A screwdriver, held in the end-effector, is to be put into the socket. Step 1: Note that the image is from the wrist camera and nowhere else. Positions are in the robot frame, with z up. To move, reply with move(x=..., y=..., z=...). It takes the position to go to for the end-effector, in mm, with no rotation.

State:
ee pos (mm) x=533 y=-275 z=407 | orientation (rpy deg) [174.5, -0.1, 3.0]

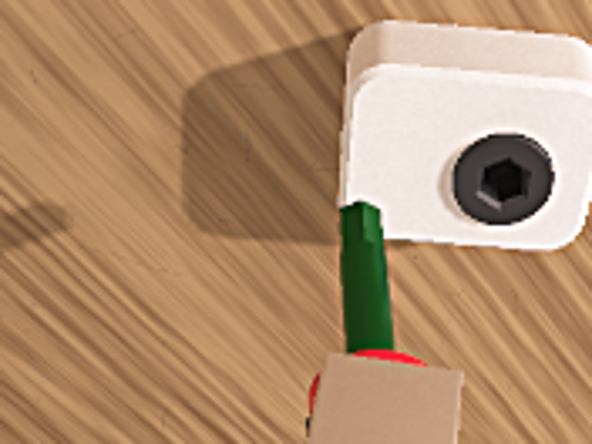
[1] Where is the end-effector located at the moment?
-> x=533 y=-275 z=407
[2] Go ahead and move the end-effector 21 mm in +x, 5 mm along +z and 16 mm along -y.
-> move(x=554, y=-291, z=412)
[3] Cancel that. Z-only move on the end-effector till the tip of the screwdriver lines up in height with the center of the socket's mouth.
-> move(x=533, y=-275, z=395)
